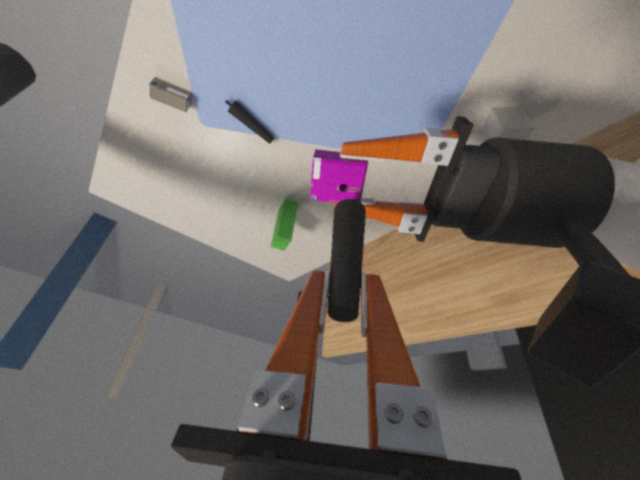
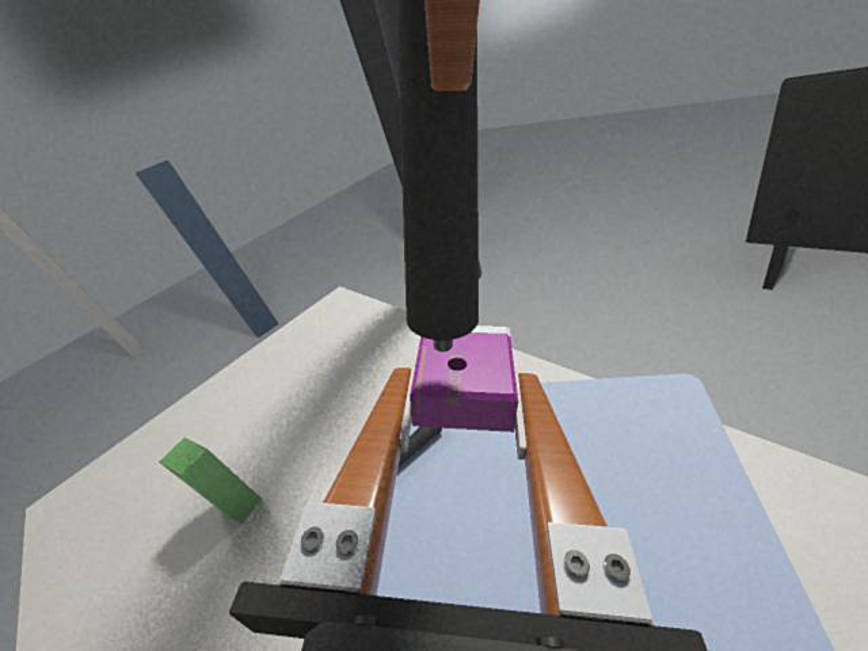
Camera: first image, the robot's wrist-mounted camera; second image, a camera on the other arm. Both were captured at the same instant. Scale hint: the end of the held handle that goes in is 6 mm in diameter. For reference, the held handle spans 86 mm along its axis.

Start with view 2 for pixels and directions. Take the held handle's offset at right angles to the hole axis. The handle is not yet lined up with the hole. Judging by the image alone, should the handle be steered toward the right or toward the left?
Toward the right

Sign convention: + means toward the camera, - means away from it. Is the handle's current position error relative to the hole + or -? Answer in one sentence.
The error is +.

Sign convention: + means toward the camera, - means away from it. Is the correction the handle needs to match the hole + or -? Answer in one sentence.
The correction is -.
